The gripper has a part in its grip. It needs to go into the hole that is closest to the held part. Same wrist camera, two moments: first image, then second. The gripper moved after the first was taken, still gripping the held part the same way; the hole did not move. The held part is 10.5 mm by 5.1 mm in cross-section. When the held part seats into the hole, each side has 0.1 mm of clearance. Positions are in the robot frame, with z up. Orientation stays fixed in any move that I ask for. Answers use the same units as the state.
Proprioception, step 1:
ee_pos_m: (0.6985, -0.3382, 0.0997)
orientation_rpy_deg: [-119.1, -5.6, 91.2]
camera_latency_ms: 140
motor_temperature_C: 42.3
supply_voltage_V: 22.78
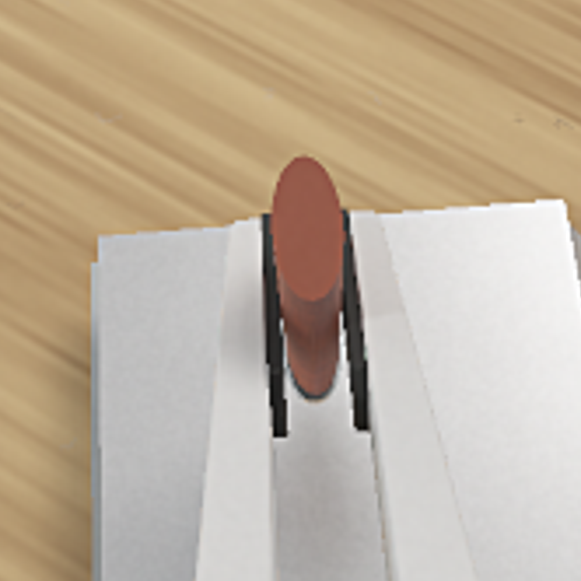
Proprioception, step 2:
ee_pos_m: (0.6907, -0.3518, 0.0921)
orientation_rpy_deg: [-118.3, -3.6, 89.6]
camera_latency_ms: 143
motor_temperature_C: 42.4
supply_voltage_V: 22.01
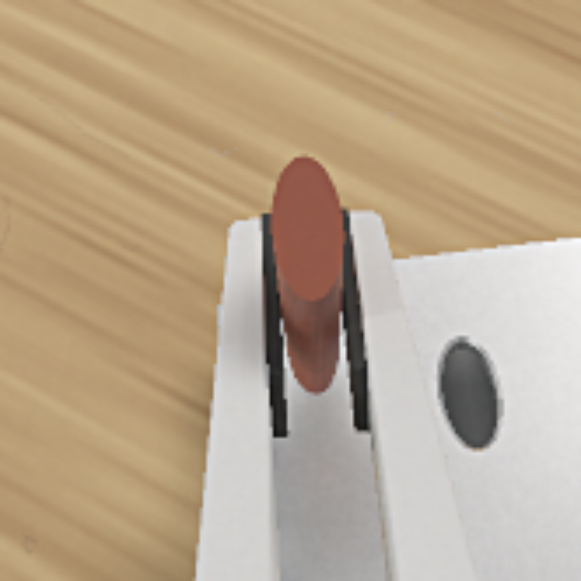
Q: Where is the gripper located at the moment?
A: (0.6907, -0.3518, 0.0921)

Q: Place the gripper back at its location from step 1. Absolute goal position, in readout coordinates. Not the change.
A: (0.6985, -0.3382, 0.0997)

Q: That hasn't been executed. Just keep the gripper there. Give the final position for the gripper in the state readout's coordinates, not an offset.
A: (0.6907, -0.3518, 0.0921)
